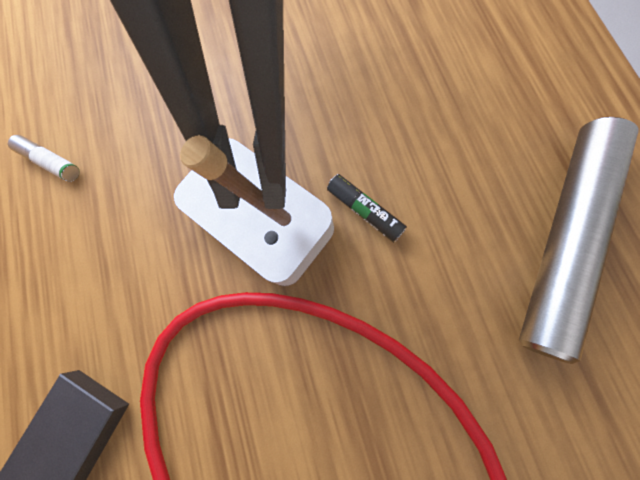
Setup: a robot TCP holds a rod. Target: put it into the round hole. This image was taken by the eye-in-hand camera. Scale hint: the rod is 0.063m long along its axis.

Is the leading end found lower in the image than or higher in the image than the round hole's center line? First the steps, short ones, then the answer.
Leading end at x=285, y=219, round hole at x=271, y=237
Gap along the axis ≈ 8.6 mm
Pushed straight in, it lands at x=288, y=224
Its miss has a component of 12.6 px up in the image
Scale that way ≈ 2.09 px/mm
Offset = 12.6 / 2.09 = 6.0 mm
Answer: higher
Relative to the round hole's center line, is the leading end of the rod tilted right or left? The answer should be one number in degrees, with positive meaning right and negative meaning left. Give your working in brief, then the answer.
Leading end at x=285, y=219
50 mm back along its center line: x=222, y=171
If it were straight, that would be at x=250, y=171
The difference has a component of 29.1 px left
At about 3.3 px/mm, that's 29.1 / 3.3 = 8.8 mm
Its tail end leans asin(8.8 / 50) = 10° that way, so its leading end points right
Answer: 10
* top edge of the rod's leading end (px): x=285, y=213
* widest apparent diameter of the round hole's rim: 15 px
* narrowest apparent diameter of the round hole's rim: 14 px
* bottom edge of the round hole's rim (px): x=271, y=244
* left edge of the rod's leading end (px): x=279, y=219
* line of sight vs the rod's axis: 28°
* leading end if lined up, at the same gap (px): x=266, y=233
